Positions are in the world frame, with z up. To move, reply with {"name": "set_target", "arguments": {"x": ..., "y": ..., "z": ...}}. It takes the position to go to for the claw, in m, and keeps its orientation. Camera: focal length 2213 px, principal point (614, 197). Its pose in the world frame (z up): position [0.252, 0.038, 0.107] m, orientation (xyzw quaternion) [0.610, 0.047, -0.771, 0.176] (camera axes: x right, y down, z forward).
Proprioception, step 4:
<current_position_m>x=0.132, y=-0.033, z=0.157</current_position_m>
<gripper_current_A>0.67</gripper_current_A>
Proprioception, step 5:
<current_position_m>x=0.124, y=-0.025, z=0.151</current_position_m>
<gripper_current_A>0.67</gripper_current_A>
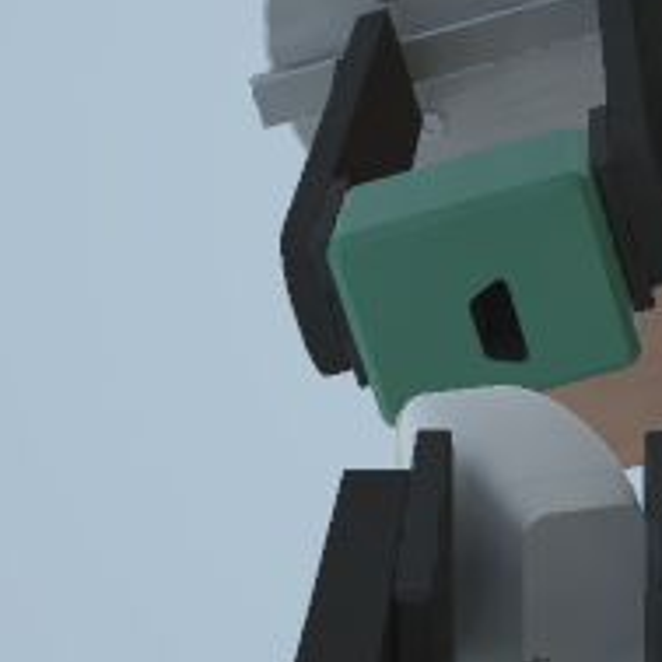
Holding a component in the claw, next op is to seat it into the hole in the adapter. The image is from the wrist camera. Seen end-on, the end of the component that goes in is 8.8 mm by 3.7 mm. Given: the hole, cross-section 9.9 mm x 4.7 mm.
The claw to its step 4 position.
{"name": "set_target", "arguments": {"x": 0.132, "y": -0.033, "z": 0.157}}
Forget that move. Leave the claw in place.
{"name": "set_target", "arguments": {"x": 0.124, "y": -0.025, "z": 0.151}}
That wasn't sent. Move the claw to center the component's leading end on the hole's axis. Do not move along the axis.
{"name": "set_target", "arguments": {"x": 0.124, "y": -0.038, "z": 0.150}}
